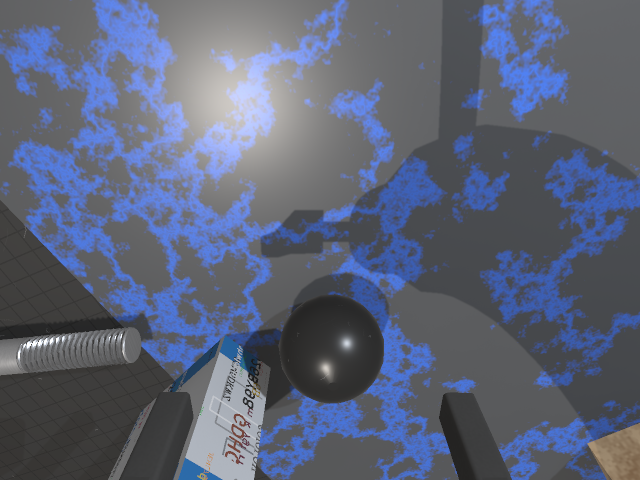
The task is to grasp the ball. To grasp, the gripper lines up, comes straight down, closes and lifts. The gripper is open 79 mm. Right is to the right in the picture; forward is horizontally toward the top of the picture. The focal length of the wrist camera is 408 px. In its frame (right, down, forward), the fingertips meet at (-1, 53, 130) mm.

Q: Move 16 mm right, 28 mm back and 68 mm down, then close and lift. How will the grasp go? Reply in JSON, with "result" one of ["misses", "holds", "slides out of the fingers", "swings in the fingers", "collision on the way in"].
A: {"result": "holds"}

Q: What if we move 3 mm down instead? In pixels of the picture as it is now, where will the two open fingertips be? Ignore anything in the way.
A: (195, 397) and (437, 397)

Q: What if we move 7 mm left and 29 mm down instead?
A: (195, 344) and (401, 345)

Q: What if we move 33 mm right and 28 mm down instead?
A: (299, 346) and (506, 346)

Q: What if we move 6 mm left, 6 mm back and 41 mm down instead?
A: (208, 337) and (398, 338)

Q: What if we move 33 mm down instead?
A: (215, 338) and (417, 339)

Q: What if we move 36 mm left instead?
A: (78, 405) and (327, 406)

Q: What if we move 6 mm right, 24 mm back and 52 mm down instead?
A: (244, 353) and (417, 354)
